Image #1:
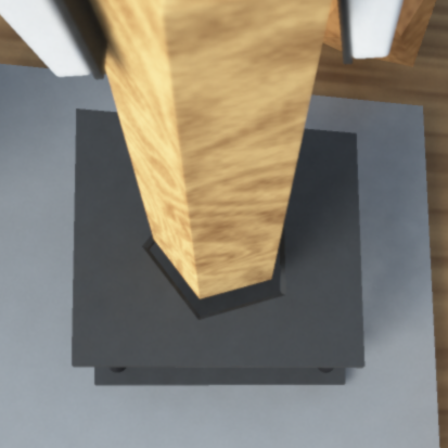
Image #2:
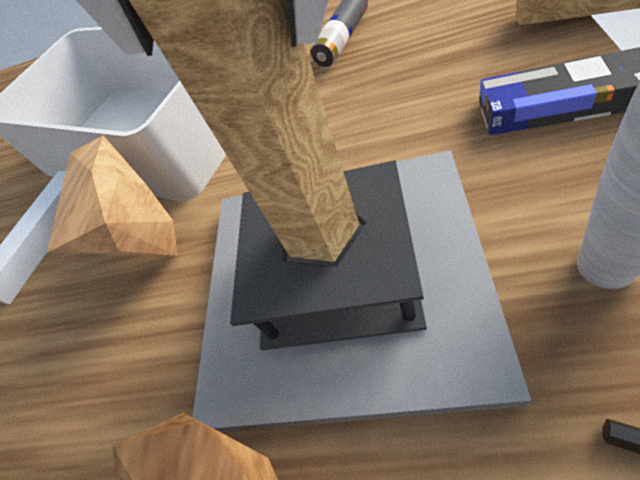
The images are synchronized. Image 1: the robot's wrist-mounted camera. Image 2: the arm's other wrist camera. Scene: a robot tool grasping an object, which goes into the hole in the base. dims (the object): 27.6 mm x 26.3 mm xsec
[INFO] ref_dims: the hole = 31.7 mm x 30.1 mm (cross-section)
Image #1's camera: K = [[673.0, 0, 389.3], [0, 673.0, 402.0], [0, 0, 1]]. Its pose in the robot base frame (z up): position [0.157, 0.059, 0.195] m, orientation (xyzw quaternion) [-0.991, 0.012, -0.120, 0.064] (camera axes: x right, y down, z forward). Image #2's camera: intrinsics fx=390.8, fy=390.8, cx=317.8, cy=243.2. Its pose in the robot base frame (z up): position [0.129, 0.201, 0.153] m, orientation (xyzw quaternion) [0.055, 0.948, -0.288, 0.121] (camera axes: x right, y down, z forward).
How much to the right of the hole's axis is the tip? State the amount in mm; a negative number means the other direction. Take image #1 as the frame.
-0.7
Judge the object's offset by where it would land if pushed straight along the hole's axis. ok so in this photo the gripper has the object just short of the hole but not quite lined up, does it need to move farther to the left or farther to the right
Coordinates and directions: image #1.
farther to the right
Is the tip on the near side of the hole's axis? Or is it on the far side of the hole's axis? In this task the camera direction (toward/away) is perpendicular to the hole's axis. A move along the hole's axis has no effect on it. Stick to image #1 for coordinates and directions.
Far side
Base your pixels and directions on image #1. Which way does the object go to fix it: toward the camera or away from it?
Toward the camera, 1.4 mm.
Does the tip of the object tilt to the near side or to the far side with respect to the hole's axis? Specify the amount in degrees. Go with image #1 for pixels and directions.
0°
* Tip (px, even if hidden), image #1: (219, 243)
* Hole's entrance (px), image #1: (222, 249)
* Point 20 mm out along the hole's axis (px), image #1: (222, 215)
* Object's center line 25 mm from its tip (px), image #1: (218, 198)
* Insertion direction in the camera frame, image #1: [-0.24, 0.13, 0.96]
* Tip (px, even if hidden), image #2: (321, 233)
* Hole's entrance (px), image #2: (319, 231)
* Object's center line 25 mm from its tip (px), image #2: (301, 189)
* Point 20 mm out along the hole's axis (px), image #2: (303, 197)
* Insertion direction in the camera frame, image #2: [0.26, 0.53, 0.80]
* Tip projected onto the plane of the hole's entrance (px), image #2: (321, 233)
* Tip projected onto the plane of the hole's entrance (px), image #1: (219, 243)
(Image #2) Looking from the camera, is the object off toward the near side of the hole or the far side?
Near side
